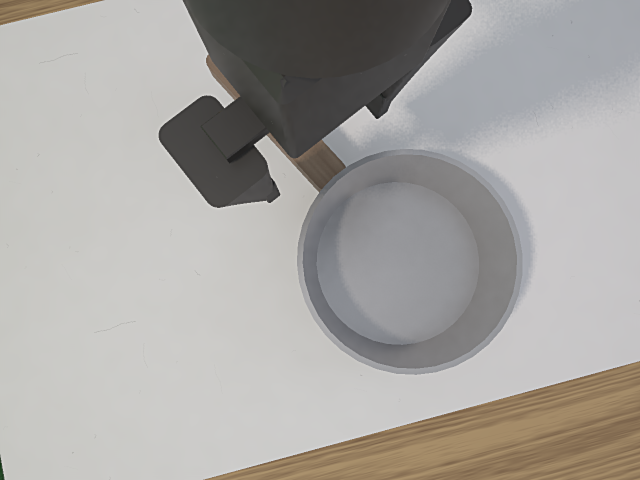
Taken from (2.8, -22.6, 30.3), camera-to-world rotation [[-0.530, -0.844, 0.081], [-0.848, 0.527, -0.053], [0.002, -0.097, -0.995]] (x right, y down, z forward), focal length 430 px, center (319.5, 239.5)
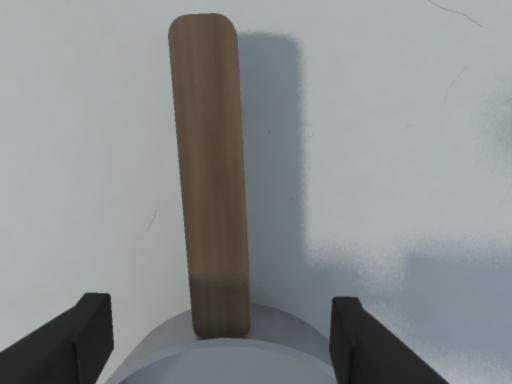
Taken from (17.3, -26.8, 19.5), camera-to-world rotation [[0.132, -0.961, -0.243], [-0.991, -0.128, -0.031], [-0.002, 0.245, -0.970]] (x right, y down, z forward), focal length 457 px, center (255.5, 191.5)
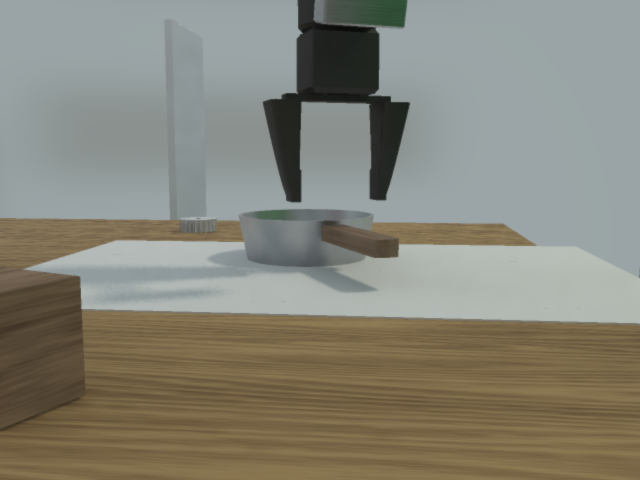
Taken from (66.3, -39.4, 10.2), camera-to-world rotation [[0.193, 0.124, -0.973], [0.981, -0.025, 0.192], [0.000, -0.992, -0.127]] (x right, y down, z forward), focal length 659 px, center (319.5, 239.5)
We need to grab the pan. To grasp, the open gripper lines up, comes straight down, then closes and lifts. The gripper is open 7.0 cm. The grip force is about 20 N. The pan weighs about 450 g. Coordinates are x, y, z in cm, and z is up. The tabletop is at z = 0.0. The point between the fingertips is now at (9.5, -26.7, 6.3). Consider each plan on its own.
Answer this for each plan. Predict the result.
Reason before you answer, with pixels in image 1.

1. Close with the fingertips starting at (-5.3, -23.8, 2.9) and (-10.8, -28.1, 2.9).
Open fingertips: (405, 382) and (512, 422)
Their height above the table: 2.9 cm
Way in: a finger hits the pan at (400, 372).
Answer: A finger hits the pan on the way in.

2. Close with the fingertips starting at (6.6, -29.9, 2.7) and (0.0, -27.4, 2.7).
Open fingertips: (382, 172) and (406, 277)
Their height above the table: 2.7 cm
Way in: a finger hits the pan at (397, 150).
Answer: A finger hits the pan on the way in.
